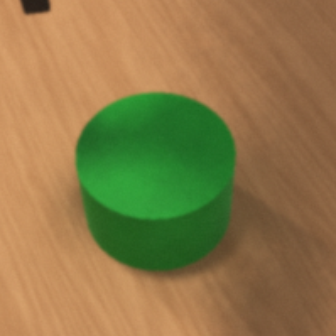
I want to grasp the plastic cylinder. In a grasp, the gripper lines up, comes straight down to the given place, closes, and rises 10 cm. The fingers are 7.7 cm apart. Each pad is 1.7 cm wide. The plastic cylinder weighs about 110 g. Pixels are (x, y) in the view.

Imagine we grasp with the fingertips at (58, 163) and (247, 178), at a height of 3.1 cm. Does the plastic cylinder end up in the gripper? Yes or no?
Yes
